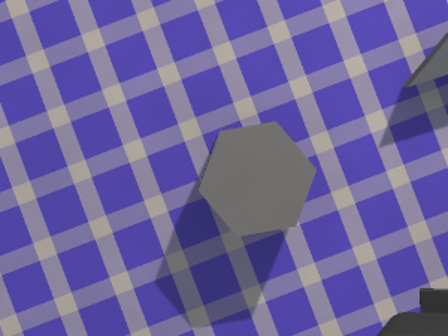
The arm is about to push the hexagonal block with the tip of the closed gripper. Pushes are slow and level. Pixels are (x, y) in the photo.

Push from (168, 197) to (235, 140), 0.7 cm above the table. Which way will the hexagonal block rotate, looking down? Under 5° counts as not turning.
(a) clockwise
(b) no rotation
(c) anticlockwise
a
